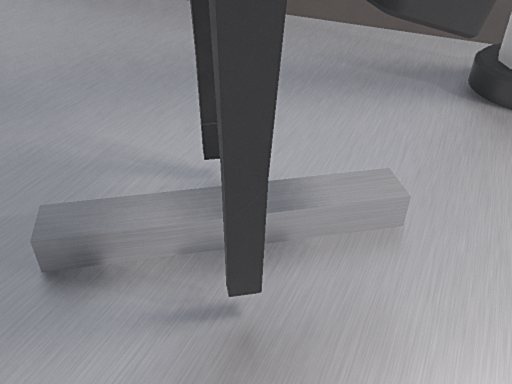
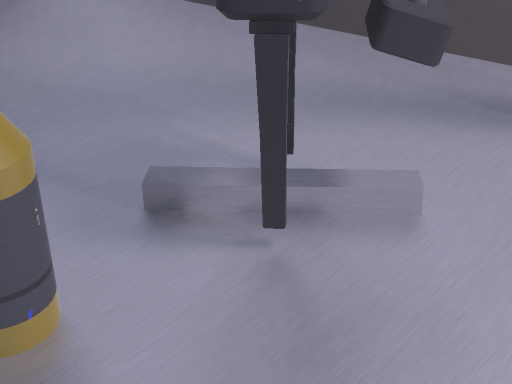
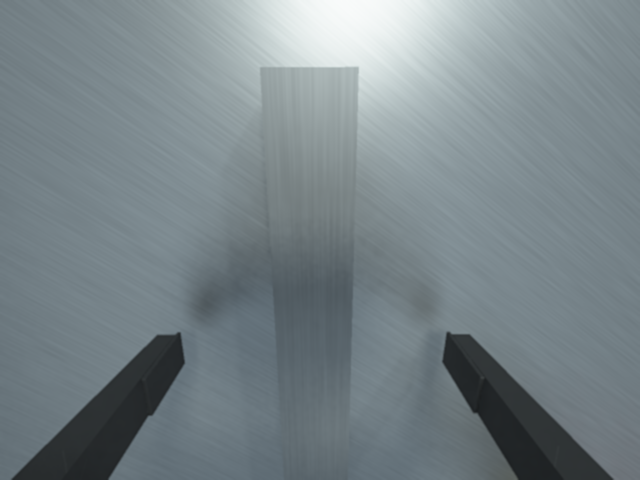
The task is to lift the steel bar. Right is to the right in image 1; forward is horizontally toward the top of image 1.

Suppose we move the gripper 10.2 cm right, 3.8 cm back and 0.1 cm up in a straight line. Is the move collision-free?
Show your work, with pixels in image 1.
Path of the gripper's tip: (226, 211) to (492, 275)
Height above the table: 1.2 cm to 1.3 cm
After 6.0 cm, a finger hits the steel bar at (342, 173).
Answer: No.
